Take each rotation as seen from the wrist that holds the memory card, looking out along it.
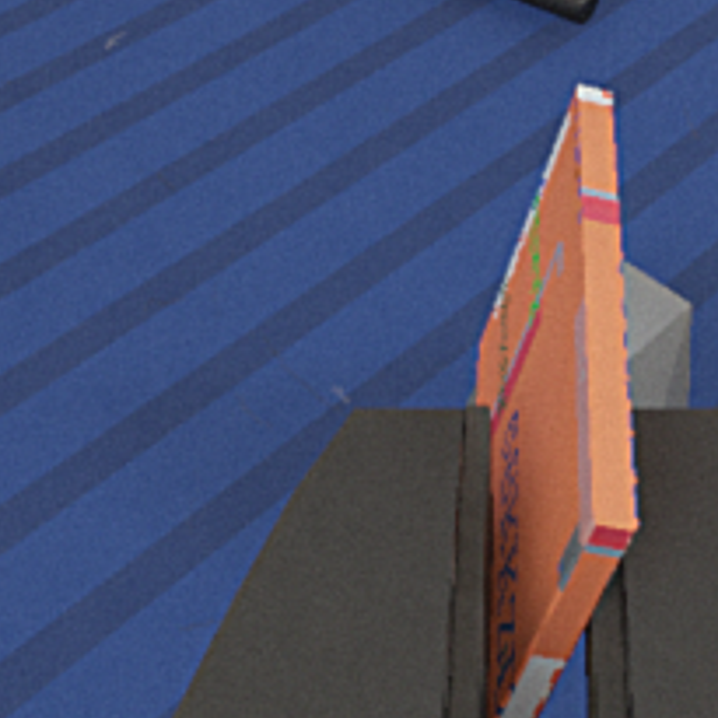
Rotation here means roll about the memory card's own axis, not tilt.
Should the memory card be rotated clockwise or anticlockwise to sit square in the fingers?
anticlockwise
